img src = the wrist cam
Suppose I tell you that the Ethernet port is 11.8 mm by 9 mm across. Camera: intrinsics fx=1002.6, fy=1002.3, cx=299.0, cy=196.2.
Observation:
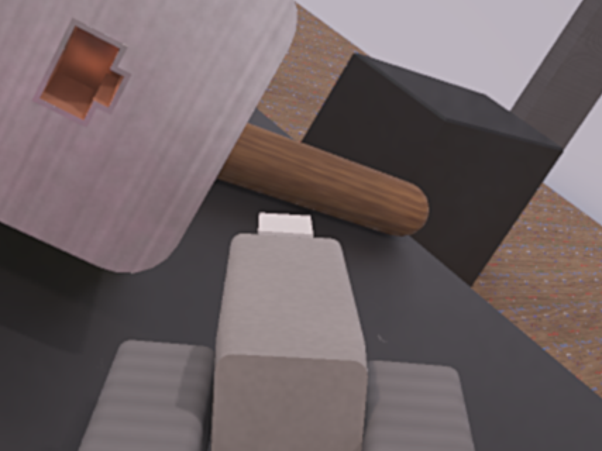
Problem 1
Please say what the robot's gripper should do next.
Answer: Tilt the grasped Ethernet plug's rear end 4° right and 9° farther from the camera, pivoting on its leading end. Twist it 25° clockwise, as seen from its rear end. Move the grasped Ethernet plug 30.4 mm left and 16.3 mm closer to the camera. Then guide it straight in.
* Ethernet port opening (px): x=79, y=73
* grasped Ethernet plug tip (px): x=282, y=256
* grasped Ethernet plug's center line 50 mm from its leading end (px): x=287, y=419
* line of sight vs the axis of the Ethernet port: 17°
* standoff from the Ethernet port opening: 16.4 mm
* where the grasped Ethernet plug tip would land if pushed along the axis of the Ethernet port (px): x=276, y=209
